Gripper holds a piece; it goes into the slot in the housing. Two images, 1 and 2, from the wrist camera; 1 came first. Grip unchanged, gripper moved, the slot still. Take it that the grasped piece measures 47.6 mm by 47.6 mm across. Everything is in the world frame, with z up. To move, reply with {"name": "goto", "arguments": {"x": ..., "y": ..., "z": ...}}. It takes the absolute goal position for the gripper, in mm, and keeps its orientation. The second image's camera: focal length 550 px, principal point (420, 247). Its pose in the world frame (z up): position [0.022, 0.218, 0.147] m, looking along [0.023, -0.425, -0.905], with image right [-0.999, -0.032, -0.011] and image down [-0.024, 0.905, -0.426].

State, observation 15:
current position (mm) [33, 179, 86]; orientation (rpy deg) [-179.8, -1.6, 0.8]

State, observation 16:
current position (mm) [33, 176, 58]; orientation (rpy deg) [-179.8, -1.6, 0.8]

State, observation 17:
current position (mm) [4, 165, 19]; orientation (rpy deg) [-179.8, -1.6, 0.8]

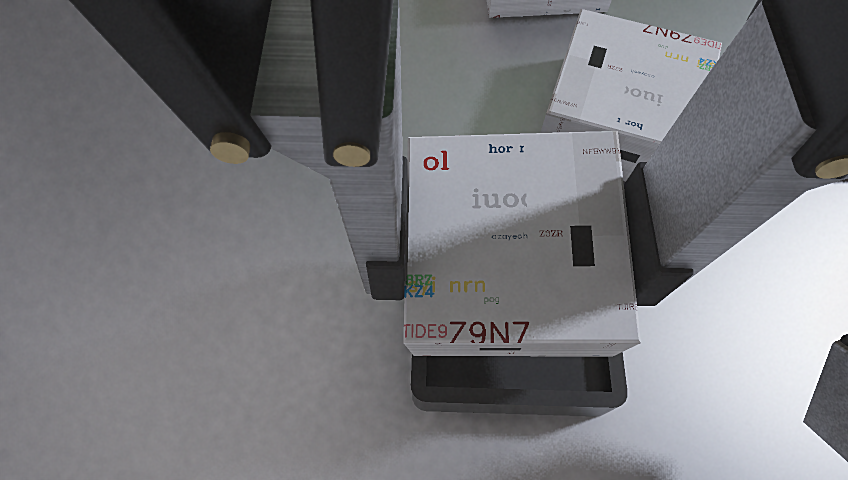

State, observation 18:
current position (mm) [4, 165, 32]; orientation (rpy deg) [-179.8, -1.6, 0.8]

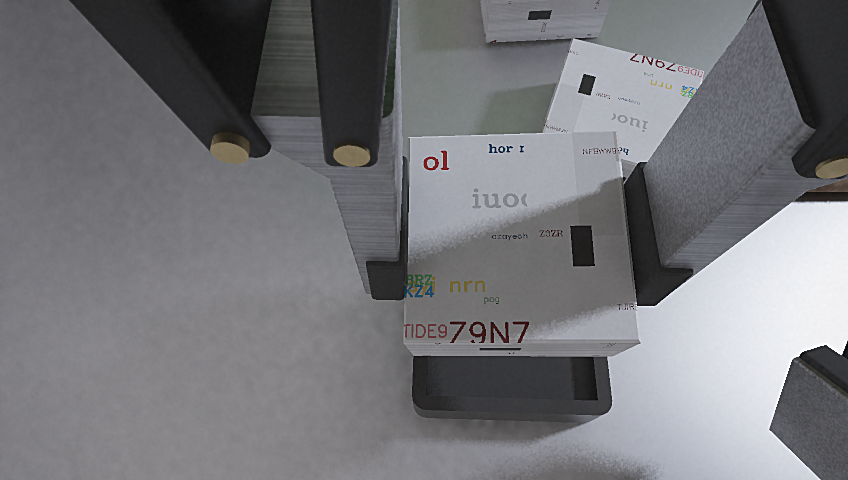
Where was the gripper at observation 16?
[33, 176, 58]

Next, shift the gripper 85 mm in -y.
{"name": "goto", "arguments": {"x": 4, "y": 80, "z": 32}}
